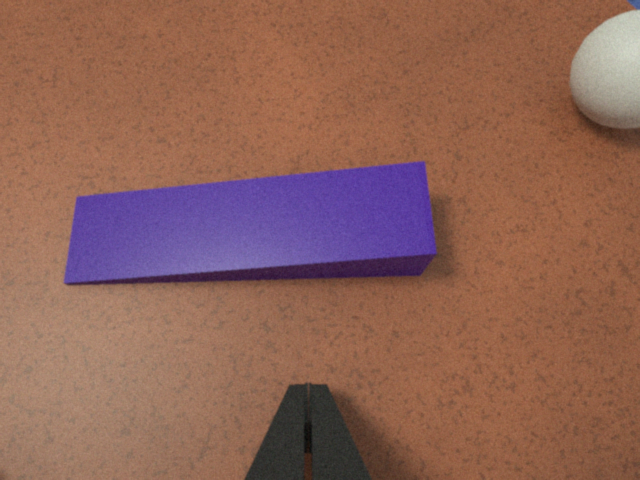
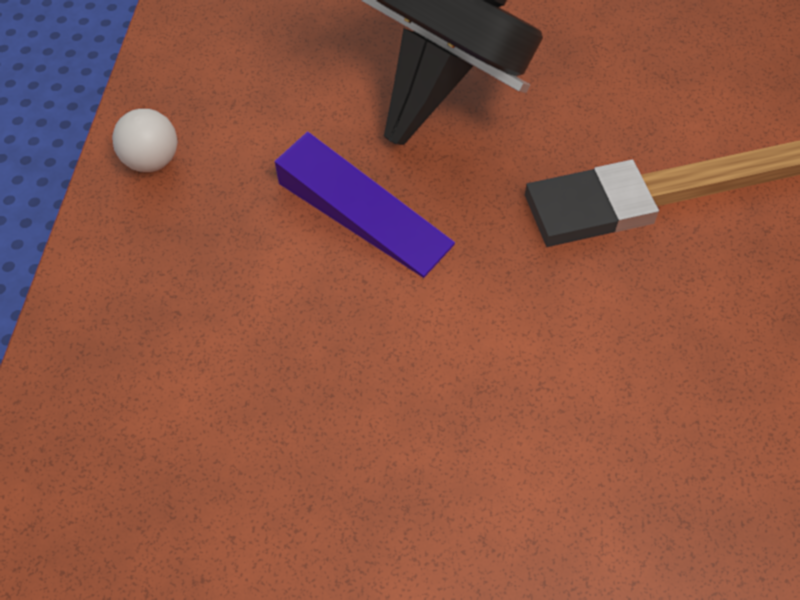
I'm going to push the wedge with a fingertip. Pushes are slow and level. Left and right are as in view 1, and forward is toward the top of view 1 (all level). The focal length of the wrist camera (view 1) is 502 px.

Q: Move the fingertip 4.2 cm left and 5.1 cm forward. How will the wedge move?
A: It slides, and turns clockwise by about 15° (seen from above).

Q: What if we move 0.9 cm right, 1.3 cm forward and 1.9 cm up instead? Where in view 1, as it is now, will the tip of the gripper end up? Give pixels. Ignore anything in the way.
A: [340, 342]

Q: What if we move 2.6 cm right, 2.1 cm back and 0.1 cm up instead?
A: [398, 474]

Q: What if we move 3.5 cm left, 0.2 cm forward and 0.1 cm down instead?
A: [190, 391]

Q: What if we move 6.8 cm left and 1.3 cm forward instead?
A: [88, 351]
